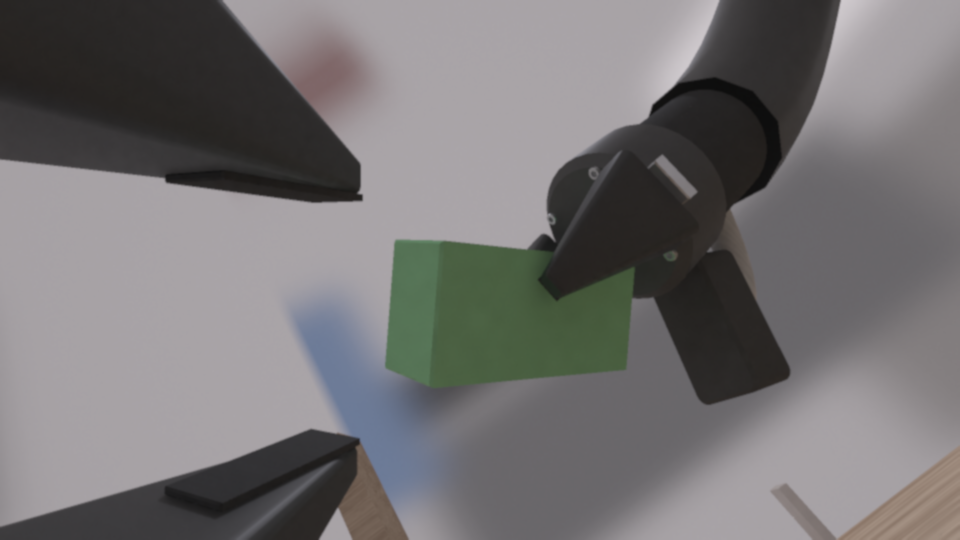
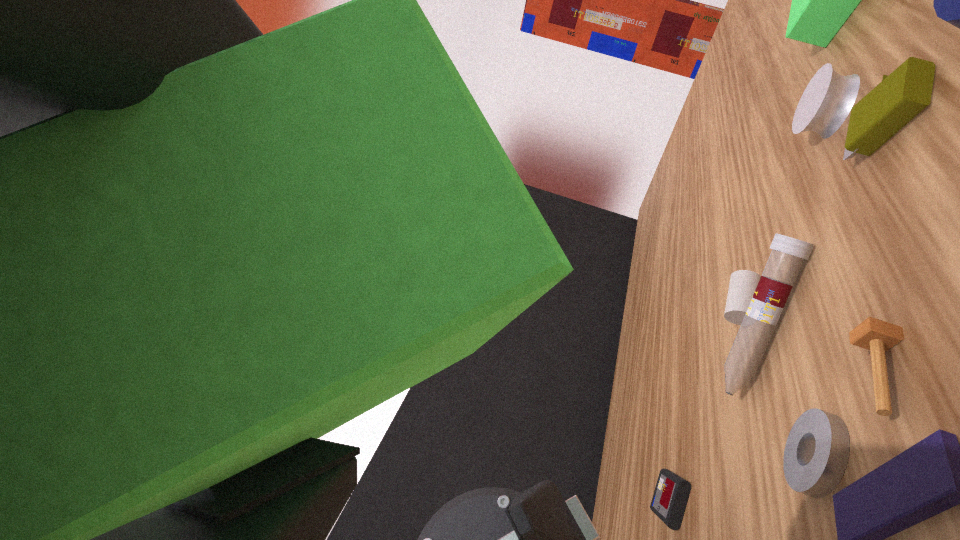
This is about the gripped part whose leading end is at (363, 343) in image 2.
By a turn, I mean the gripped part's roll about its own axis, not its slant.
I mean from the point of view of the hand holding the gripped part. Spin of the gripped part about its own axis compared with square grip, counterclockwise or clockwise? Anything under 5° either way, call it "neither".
Counterclockwise
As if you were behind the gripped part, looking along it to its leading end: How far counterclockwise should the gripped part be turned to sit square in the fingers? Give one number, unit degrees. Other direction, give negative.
-28
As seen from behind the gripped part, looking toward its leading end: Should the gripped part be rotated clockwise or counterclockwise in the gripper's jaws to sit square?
Clockwise
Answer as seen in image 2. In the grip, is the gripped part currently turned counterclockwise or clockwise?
Counterclockwise
